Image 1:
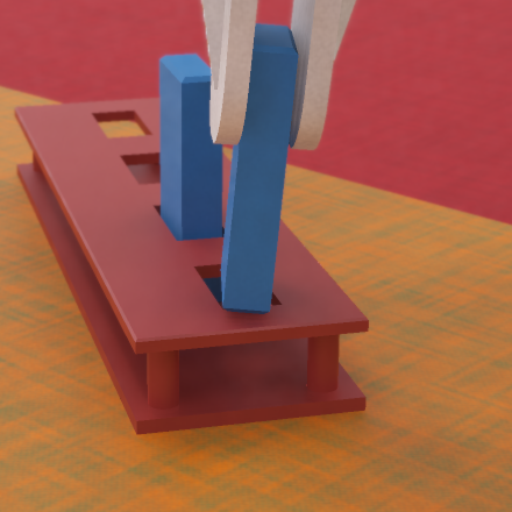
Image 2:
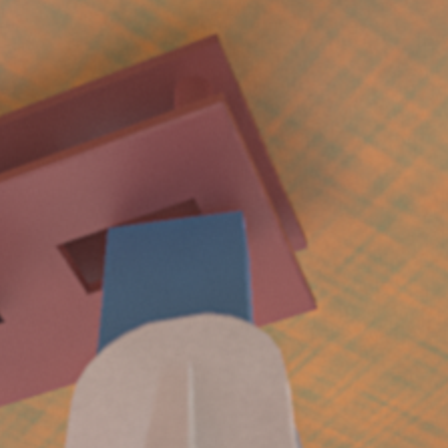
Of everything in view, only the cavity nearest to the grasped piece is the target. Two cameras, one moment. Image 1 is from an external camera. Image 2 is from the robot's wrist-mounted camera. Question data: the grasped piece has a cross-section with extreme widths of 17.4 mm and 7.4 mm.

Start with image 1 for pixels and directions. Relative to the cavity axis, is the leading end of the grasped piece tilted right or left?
Left

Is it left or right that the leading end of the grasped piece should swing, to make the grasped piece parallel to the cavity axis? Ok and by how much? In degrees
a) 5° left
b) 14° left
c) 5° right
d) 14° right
c

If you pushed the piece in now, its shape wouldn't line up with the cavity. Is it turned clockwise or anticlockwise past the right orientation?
It's turned clockwise past it.

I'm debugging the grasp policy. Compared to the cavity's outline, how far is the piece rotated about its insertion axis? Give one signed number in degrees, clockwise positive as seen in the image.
13°

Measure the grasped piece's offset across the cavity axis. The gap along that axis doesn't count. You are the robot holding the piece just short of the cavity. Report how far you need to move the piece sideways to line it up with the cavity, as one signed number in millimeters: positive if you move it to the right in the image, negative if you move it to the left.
-1.2 mm

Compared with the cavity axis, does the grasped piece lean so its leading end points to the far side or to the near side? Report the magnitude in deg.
1° to the near side

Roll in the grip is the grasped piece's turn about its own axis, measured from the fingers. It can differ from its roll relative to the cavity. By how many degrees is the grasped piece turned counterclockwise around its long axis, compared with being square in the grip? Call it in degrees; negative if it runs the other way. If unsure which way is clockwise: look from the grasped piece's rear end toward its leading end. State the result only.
-3

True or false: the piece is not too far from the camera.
True

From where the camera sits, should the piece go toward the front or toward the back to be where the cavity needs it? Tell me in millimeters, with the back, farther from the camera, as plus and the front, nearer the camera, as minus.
+5.6 mm

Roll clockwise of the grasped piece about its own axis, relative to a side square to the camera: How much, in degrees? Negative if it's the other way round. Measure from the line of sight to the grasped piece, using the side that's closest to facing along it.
-4
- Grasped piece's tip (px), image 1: [244, 294]
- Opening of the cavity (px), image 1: [236, 284]
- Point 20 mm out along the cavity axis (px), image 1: [237, 168]
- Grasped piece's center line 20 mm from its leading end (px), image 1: [256, 176]
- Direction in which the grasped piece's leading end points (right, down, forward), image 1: [-0.08, 0.94, 0.32]
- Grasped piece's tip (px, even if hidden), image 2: [179, 239]
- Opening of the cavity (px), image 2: [138, 248]
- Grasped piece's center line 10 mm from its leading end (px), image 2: [179, 285]
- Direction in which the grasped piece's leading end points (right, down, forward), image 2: [0.00, -0.67, 0.75]
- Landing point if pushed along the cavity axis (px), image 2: [179, 236]
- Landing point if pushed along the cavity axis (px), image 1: [244, 297]

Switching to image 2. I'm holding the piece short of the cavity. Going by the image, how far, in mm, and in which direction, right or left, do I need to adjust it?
5.4 mm, left

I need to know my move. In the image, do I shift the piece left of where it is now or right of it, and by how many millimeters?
Left of it, 5.4 mm
